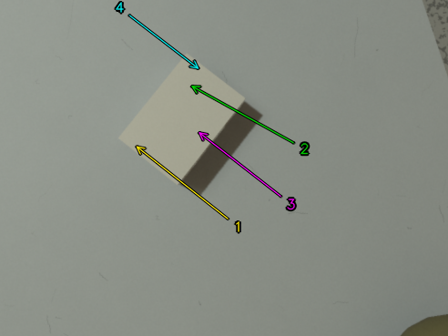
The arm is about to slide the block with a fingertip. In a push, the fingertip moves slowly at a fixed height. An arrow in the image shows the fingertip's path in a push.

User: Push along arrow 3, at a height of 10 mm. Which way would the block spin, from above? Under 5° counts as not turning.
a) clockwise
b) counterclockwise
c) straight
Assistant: c
